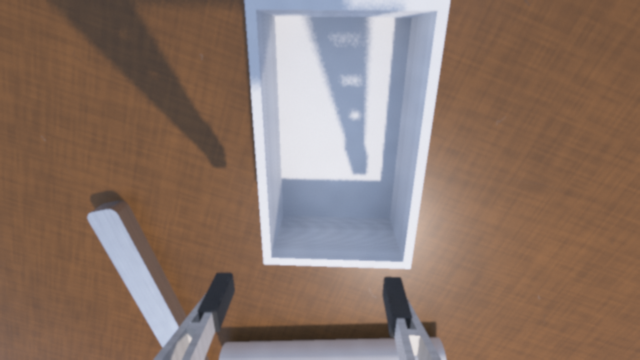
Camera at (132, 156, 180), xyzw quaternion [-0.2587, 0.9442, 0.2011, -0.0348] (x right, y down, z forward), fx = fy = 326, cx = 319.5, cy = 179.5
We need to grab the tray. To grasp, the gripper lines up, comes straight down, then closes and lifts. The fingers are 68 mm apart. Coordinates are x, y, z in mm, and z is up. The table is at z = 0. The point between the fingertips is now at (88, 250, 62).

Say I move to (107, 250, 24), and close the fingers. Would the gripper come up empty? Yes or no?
No

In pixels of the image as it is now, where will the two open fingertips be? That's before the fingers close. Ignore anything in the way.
(223, 221) and (346, 223)

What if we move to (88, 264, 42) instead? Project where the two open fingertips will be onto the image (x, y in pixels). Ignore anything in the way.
(234, 273) and (362, 276)

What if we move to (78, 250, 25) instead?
(268, 244) and (388, 247)

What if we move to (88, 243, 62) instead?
(241, 271) and (392, 274)

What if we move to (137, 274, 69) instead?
(108, 282) and (261, 286)
